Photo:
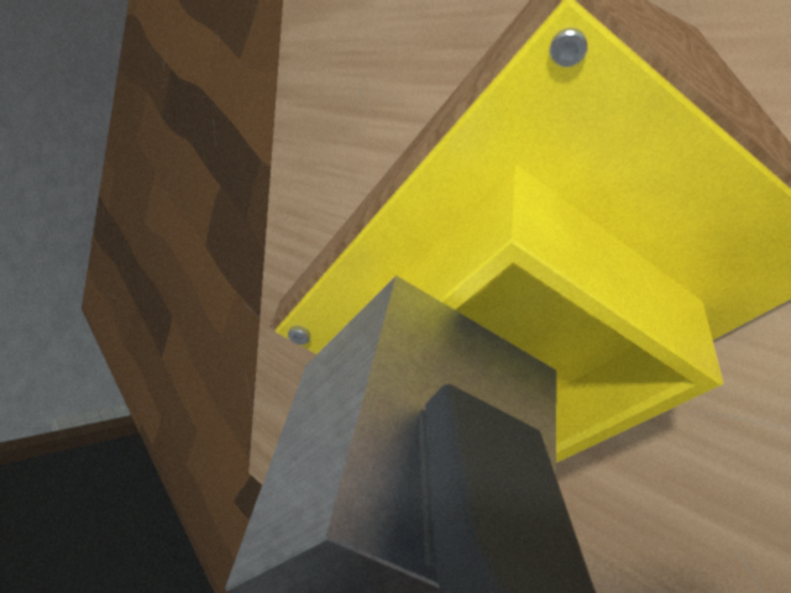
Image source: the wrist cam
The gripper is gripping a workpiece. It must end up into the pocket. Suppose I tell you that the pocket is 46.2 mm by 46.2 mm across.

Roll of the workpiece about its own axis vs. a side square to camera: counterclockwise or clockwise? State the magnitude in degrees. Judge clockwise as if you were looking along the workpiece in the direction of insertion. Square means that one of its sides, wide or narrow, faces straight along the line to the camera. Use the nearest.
Clockwise, 28°

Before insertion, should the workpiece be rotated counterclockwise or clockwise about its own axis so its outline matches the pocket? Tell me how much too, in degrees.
Clockwise, 1°

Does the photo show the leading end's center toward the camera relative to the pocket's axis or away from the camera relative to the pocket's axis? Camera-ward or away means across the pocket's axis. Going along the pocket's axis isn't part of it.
Toward

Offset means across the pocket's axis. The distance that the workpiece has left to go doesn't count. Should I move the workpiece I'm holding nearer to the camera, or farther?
I should move it farther.

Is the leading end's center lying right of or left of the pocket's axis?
Left

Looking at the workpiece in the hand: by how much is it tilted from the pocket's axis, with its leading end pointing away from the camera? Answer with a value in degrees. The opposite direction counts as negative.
-2

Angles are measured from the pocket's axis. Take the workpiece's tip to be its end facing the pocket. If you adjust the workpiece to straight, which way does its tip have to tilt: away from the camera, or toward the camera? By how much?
Away from the camera, 2 degrees

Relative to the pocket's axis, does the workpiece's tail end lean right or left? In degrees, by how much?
Left, 1°

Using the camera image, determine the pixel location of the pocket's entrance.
[522, 382]

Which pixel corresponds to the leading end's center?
[423, 366]

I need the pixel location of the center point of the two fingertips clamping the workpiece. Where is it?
[395, 505]

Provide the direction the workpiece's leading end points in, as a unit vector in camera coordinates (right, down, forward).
[0.19, -0.72, 0.67]

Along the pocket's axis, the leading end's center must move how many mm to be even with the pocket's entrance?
1 mm

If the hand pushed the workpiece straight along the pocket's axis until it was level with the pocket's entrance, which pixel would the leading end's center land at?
[424, 363]

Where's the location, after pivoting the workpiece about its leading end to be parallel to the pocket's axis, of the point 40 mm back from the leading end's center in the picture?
[392, 548]
